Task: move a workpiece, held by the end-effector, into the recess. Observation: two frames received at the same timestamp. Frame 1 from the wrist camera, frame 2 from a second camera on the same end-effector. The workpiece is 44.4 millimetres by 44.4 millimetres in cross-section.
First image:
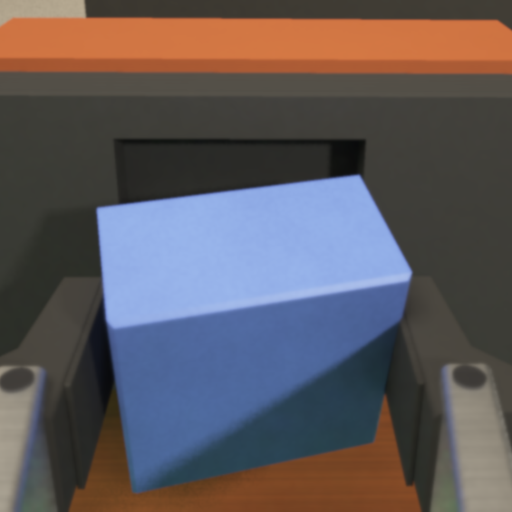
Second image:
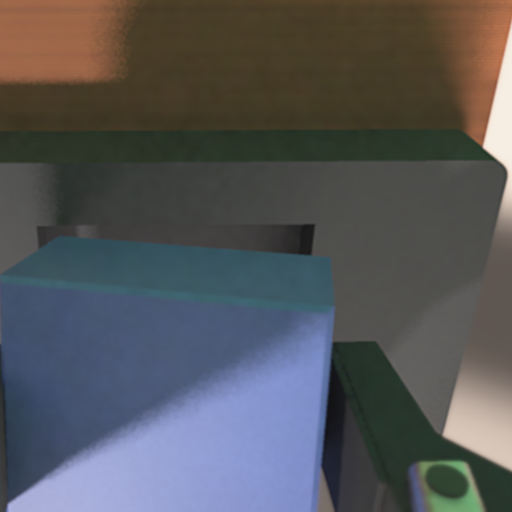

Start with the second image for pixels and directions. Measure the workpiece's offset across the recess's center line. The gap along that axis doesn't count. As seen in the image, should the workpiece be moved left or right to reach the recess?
Left
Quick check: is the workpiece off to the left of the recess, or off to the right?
It's off to the right.
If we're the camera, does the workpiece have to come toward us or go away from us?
away from us
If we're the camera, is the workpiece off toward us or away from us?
toward us
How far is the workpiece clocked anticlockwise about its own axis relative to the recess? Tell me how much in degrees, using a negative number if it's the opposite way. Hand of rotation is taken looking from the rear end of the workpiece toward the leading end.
0
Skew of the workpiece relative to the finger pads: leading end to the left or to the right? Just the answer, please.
right
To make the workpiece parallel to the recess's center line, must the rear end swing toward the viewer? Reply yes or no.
no
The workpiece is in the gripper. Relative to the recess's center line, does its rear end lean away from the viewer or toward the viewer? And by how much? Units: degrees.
toward, 15 degrees
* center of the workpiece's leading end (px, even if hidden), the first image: (231, 280)
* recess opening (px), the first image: (241, 249)
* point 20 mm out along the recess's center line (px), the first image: (238, 307)
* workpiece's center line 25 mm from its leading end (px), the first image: (262, 393)
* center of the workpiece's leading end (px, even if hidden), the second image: (185, 371)
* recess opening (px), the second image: (174, 339)
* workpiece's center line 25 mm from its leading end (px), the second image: (153, 446)
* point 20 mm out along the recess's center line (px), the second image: (179, 414)
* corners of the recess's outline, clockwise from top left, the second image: (36, 225), (315, 224), (290, 434), (55, 436)
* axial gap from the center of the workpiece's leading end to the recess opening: 10.3 mm
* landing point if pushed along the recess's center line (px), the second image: (182, 335)
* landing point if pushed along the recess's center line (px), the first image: (233, 252)
